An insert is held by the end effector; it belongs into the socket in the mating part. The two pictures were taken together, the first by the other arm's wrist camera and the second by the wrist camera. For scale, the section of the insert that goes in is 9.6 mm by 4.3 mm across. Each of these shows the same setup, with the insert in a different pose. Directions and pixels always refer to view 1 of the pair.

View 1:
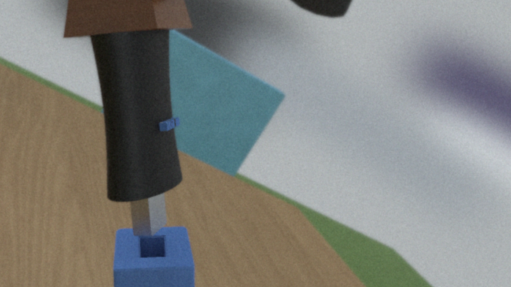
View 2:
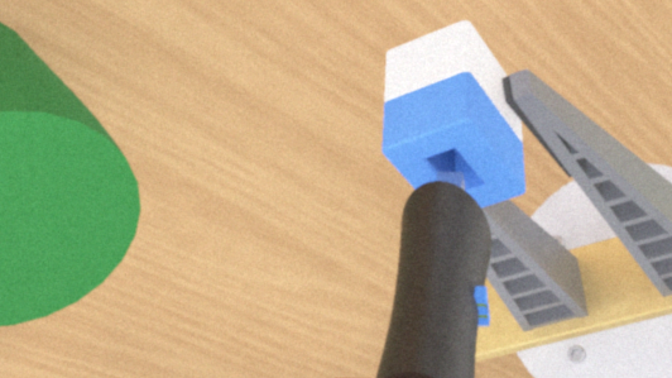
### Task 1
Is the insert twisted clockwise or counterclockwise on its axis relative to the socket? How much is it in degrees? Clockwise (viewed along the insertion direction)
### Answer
23 degrees clockwise
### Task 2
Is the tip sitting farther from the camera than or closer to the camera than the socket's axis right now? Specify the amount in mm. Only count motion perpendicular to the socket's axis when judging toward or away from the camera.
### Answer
0 mm
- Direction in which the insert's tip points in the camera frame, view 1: [0.09, 0.99, 0.11]

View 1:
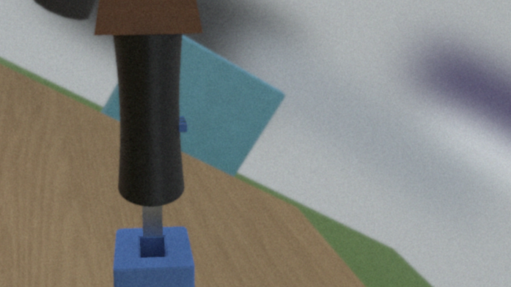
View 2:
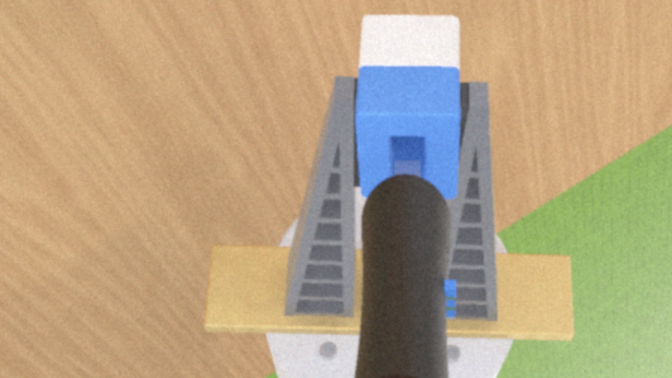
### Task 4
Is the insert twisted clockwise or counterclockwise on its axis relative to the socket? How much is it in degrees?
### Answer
0 degrees
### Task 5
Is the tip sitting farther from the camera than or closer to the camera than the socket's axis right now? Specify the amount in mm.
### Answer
0 mm
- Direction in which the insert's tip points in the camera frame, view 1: [0.02, 0.98, 0.20]

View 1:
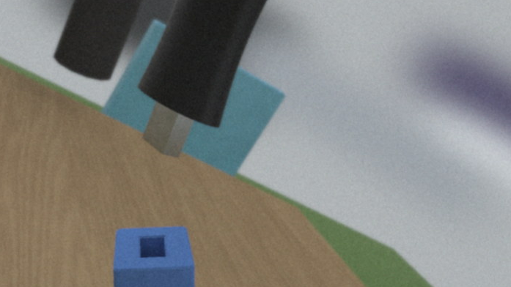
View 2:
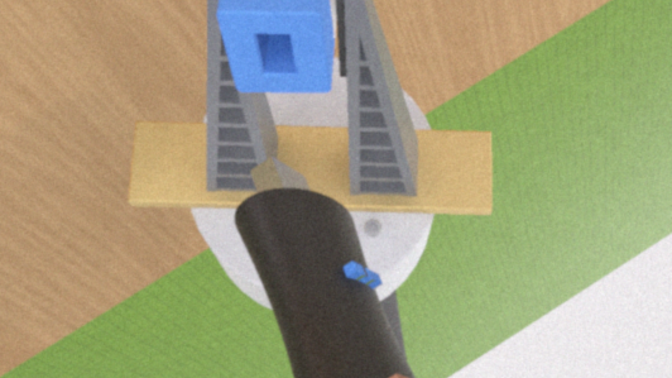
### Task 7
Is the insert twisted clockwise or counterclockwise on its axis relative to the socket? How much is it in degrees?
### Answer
28 degrees counterclockwise
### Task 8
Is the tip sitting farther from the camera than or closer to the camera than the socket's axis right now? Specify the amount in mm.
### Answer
1 mm closer
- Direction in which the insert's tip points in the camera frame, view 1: [-0.36, 0.92, 0.15]
